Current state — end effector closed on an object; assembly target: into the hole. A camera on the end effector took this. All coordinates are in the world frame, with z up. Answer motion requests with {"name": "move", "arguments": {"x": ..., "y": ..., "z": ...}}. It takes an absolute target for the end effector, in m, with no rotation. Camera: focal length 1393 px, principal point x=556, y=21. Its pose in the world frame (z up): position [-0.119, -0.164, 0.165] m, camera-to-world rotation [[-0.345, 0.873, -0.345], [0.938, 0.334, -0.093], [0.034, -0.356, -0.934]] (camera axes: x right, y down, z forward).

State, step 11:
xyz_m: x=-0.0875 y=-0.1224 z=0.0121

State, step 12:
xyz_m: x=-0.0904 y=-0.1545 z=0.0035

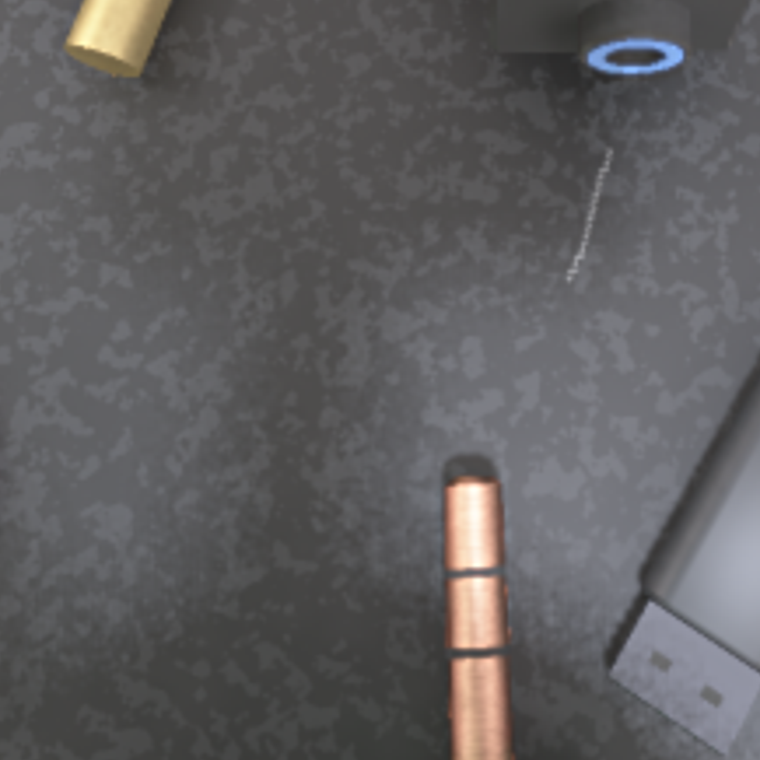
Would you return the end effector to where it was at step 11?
{"name": "move", "arguments": {"x": -0.0875, "y": -0.1224, "z": 0.0121}}
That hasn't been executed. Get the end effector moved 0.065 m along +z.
{"name": "move", "arguments": {"x": -0.0904, "y": -0.1545, "z": 0.0685}}
